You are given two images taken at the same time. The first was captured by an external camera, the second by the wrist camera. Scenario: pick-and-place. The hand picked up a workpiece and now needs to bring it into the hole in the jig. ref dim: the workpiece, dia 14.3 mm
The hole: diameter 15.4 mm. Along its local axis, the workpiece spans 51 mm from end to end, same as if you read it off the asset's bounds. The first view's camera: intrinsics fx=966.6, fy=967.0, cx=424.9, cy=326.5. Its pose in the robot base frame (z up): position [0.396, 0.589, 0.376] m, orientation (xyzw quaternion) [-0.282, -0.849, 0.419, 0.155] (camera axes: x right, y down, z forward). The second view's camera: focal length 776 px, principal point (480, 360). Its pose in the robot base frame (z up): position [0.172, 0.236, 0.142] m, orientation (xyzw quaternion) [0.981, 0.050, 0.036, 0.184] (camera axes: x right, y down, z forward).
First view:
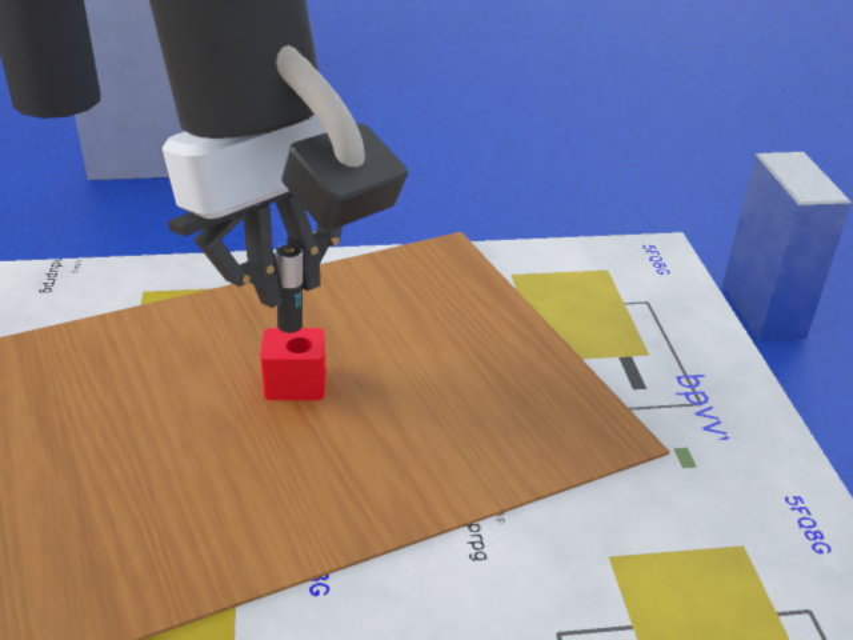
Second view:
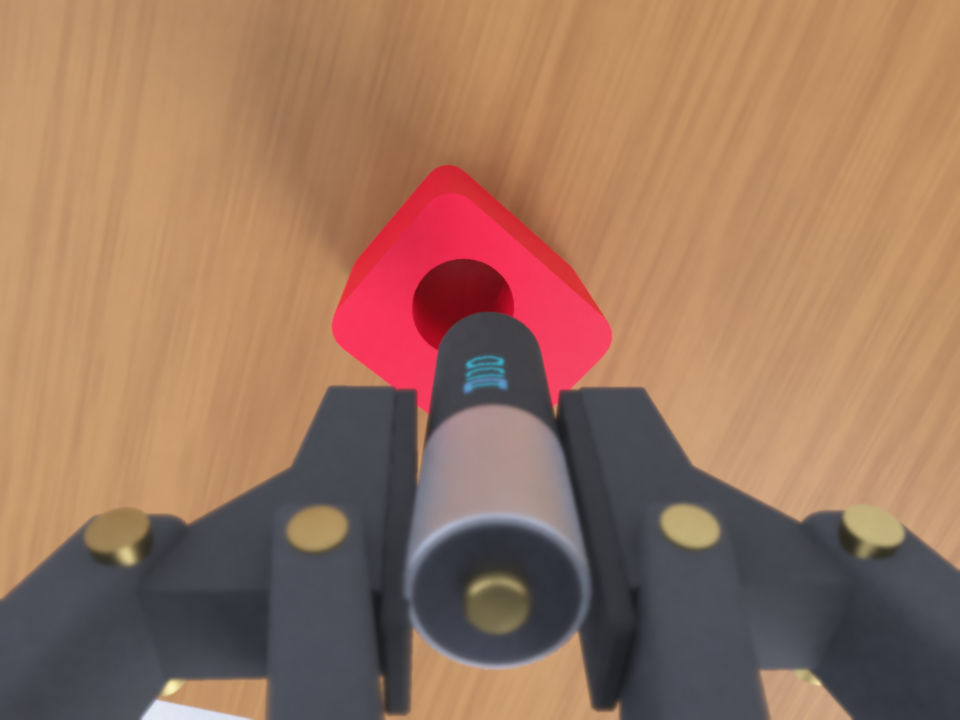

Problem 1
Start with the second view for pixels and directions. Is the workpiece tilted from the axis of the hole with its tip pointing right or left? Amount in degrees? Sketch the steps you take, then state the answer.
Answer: Tip at (489, 361)
50 mm back along its center line: (497, 597)
If it were straight, that would be at (531, 602)
The difference has a component of 33.5 px left
At about 13.21 px/mm, that's 33.5 / 13.21 = 2.5 mm
Its tail end leans asin(2.5 / 50) = 3° that way, so its tip points right
Final answer: right, 3°
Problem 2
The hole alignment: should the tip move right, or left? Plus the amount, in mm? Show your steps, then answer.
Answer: Tip at (489, 361), hole at (463, 308)
Gap along the axis ≈ 13.5 mm
Pushed straight in, it lands at (483, 328)
Its miss has a component of 17.4 px right
Scale that way ≈ 6.62 px/mm
Offset = 17.4 / 6.62 = 2.6 mm
Final answer: left, 2.6 mm
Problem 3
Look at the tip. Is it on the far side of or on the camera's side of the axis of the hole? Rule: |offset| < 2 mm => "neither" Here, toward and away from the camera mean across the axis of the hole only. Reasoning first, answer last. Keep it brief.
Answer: The second view: tip at (489, 361), hole at (463, 308)
The first view: tip at (290, 326), hole at (299, 345)
Let g be the gap along the axis, d the offset away from the second view's camera, and s the offset to the right in the second view
s ≈ 2.6 mm
In the second view it looks 7.4 mm out along the axis: 0.3 g + 0.95 d - 0.04 s = 7.4
In the first view it looks 11.1 mm out along the axis: 0.79 g + 0.45 d - 0.42 s = 11.1
Solving: g = 13.3 mm, d = 3.7 mm
Final answer: far side
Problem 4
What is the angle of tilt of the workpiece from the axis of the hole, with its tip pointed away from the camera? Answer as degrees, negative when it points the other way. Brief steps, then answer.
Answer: If it were straight, the workpiece would be seen about 22° from end-on
It's seen about 21° from end-on
Its tail end leans 22 - 21 = 1° towards the camera, so its tip points away from the camera
Final answer: 1
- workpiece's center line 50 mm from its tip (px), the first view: (289, 250)
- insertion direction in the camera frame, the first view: [-0.03, 0.80, 0.60]
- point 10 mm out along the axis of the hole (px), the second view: (465, 330)
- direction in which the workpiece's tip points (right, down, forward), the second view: [0.00, -0.36, 0.93]
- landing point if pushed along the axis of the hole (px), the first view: (291, 345)
